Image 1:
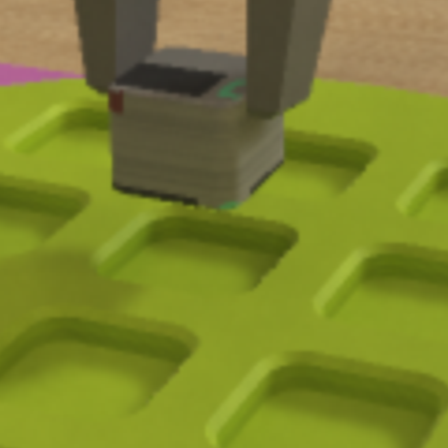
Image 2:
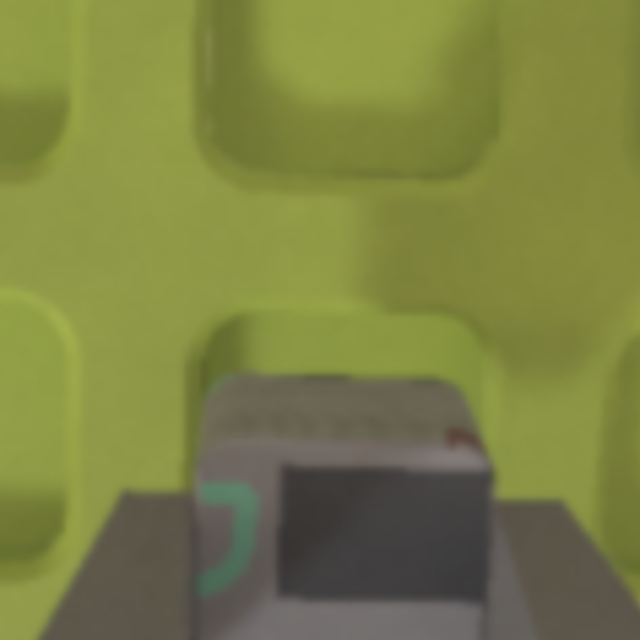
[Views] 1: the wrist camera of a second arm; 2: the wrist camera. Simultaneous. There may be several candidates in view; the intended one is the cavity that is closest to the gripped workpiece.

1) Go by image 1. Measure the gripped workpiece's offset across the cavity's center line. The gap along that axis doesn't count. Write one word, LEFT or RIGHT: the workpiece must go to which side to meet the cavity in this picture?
LEFT
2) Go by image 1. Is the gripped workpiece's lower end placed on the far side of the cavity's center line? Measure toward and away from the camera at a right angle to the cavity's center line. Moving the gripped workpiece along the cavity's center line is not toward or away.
No
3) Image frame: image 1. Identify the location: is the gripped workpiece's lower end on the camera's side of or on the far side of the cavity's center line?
Camera's side
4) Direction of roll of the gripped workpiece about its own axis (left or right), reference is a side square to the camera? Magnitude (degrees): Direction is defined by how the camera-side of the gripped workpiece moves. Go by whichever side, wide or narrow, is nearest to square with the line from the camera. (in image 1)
25.8 degrees left
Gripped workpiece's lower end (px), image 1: (199, 176)
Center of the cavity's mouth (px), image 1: (195, 248)
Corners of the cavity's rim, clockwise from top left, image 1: (84, 269), (158, 204), (300, 229), (236, 297)
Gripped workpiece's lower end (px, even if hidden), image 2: (333, 498)
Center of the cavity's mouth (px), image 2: (341, 453)
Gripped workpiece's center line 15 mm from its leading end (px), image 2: (339, 557)
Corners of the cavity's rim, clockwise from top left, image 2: (201, 311), (491, 319), (472, 585), (195, 578)
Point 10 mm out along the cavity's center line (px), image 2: (345, 485)
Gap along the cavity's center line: 15 mm
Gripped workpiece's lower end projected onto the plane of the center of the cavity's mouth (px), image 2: (327, 447)
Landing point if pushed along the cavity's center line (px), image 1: (201, 251)
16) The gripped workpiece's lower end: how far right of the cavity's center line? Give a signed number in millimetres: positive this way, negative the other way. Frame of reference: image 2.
-1
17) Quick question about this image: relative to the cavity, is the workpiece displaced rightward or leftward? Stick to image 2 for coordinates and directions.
It's displaced leftward.
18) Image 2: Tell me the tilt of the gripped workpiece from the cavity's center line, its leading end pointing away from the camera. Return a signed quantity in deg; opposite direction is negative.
0.0
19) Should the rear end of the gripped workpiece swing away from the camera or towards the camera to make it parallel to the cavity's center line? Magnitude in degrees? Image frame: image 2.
0.0 degrees
